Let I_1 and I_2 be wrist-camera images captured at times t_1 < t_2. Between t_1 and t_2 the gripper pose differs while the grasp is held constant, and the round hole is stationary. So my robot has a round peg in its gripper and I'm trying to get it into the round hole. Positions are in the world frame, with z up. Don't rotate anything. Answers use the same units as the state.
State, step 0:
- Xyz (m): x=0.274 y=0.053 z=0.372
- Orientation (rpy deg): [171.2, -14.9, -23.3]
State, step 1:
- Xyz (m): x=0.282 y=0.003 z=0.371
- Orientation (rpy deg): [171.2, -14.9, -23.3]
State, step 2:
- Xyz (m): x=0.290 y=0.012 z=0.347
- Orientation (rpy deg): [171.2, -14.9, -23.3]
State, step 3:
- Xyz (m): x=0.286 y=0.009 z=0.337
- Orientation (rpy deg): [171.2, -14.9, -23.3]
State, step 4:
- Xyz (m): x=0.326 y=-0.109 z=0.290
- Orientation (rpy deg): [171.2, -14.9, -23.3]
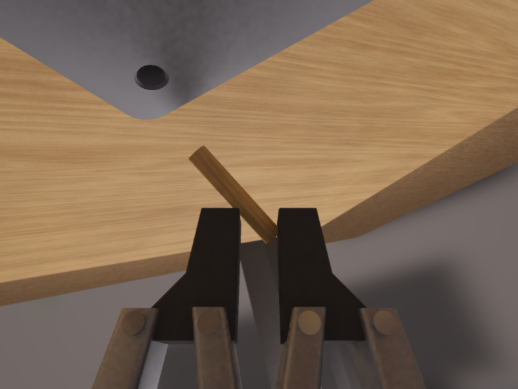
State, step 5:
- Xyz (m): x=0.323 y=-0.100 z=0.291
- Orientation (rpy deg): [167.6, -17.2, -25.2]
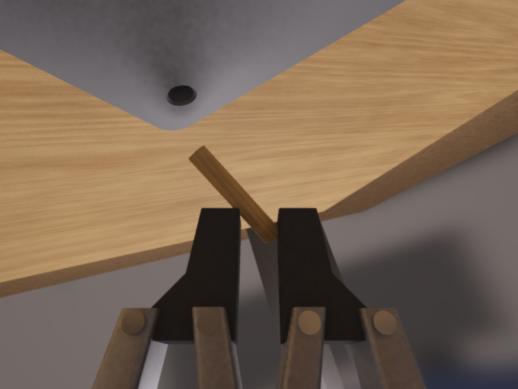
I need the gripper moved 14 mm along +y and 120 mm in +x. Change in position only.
x=0.120 y=0.014 z=0.000

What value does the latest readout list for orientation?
[167.6, -17.2, -25.2]

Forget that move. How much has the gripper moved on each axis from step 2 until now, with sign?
x=0.033 y=-0.112 z=-0.056
